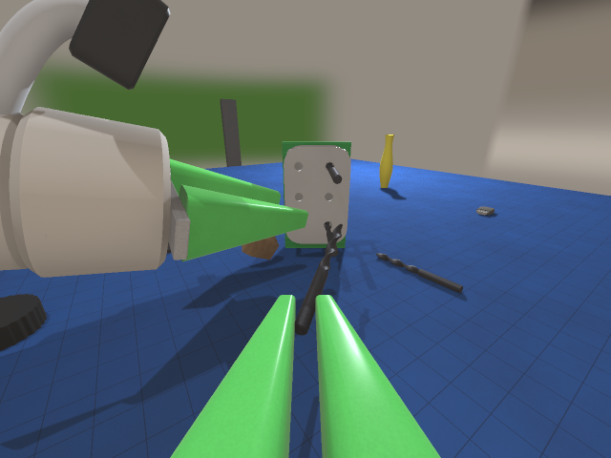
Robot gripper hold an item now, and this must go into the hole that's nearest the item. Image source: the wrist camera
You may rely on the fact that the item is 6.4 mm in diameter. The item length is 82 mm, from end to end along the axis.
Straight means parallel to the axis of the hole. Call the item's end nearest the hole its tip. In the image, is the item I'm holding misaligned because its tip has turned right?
Yes
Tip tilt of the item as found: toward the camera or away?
As found, the tip is tilted 4° toward the camera.
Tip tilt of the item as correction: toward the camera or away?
As correction, the tip should be tilted 4° away from the camera.
